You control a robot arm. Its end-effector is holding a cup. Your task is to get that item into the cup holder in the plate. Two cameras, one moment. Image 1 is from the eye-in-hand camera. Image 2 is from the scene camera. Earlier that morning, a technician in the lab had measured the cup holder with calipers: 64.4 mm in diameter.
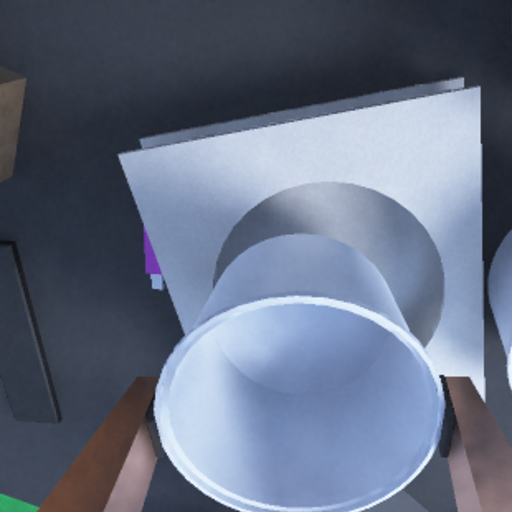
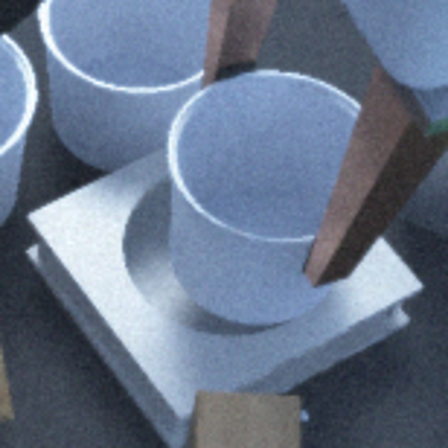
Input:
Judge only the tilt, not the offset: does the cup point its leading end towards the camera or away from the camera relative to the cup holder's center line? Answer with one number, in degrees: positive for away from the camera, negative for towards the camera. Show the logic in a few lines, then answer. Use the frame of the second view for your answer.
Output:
Leading end at [253, 255]
30 mm back along its center line: [268, 189]
If it were straight, that would be at [268, 193]
The difference has a component of 3.3 px away from the camera
At about 2.79 px/mm, that's 3.3 / 2.79 = 1.2 mm
Its rear end leans asin(1.2 / 30) = 2° that way, so its leading end points towards the camera
Answer: -2

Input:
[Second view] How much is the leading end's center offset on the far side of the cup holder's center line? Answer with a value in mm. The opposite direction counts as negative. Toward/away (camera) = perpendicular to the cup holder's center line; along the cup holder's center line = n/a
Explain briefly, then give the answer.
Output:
The second view: leading end at [253, 255], cup holder at [226, 247]
The first view: leading end at [303, 322], cup holder at [329, 301]
Let g be the gap along the axis, d the offset away from the second view's camera, and s the offset to the right in the second view
s ≈ 8.6 mm
In the second view it looks -1.0 mm out along the axis: 0.6 g + 0.8 d - 0.01 s = -1.0
In the first view it looks -7.4 mm across the axis (right is positive): 0.82 d - 0.57 s = -7.4
Solving: g = 2.5 mm, d = -3.0 mm
Answer: -3.0
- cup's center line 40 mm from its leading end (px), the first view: [301, 411]
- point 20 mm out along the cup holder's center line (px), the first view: [329, 336]
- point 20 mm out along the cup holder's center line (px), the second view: [235, 206]
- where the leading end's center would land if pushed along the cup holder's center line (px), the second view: [252, 260]
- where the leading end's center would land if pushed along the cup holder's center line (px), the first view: [303, 318]

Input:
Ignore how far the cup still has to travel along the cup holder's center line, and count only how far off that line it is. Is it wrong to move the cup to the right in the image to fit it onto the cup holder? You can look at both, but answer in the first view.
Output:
No
